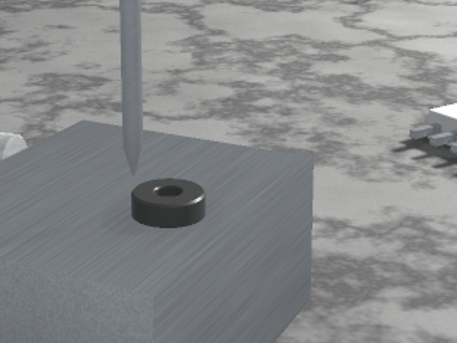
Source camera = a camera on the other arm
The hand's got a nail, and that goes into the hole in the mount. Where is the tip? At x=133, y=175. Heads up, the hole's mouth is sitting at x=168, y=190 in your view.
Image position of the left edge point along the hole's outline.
x=154, y=191
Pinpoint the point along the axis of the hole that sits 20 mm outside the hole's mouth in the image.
x=167, y=79
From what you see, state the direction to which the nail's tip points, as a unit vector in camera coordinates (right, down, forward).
[0.01, 0.97, 0.24]
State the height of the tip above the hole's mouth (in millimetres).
3
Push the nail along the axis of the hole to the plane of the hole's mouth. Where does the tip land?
x=134, y=192
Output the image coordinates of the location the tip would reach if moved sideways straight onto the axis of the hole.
x=168, y=173
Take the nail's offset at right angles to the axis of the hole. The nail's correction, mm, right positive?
6 mm
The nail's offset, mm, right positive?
-6 mm
